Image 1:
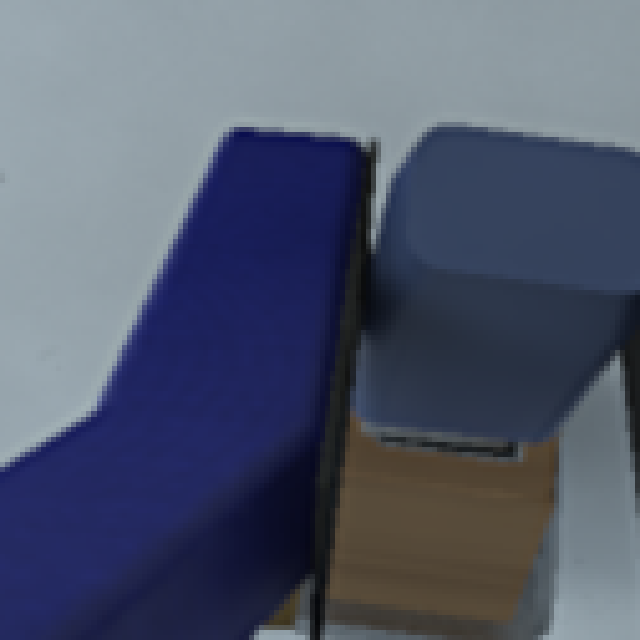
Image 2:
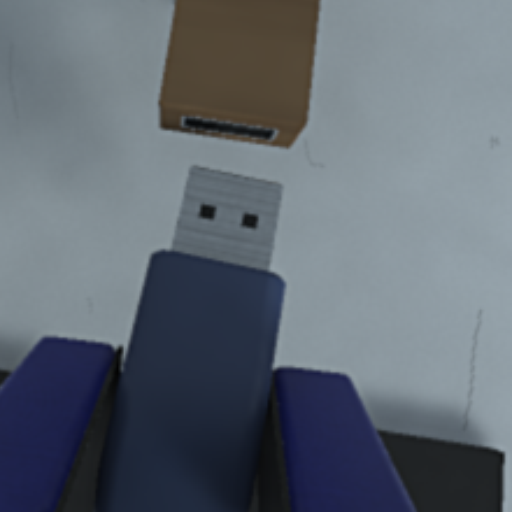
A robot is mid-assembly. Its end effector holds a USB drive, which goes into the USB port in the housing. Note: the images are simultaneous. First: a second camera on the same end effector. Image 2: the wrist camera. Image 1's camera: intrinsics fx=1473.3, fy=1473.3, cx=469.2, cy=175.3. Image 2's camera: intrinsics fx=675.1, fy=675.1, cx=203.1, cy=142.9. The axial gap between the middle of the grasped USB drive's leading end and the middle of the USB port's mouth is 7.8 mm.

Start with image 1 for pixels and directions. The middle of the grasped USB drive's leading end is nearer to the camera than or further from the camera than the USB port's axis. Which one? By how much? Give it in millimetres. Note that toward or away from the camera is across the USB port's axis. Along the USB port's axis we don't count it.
3.3 mm nearer
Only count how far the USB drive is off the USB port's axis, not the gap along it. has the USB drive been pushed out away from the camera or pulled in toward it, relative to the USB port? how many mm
pulled in toward the camera, 3.3 mm
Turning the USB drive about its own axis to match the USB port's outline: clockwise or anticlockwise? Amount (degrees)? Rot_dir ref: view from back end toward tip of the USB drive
3° clockwise
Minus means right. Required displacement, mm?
-1.5 mm
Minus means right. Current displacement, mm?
1.5 mm
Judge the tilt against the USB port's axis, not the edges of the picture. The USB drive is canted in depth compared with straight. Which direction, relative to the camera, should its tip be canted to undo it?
Toward the camera
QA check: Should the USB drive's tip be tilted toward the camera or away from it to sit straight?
The tip should be tilted 9° toward the camera.
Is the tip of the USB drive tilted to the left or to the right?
The tip is tilted to the left.
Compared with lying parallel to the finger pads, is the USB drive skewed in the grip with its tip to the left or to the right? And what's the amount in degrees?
5° left
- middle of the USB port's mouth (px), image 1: (451,425)
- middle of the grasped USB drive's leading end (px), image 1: (435,415)
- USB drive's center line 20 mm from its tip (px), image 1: (475,332)
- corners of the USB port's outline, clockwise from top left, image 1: (385,391), (522,410), (518,459), (378,440)
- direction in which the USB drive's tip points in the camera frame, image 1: [-0.16, 0.43, 0.89]
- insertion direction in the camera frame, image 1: [-0.10, 0.58, 0.81]
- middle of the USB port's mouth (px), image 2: (228,128)
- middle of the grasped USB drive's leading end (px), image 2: (235,180)
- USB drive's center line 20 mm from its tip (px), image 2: (204,337)
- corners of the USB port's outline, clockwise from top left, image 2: (184,116), (275,130), (270,139), (183,126)
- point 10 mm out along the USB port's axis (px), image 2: (218,199)
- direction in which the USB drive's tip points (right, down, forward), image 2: [0.20, -0.89, 0.41]
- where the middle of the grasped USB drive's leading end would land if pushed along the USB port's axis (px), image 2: (243,123)
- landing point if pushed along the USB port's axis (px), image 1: (428,455)
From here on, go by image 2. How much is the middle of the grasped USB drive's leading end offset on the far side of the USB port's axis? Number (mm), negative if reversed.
-3.0
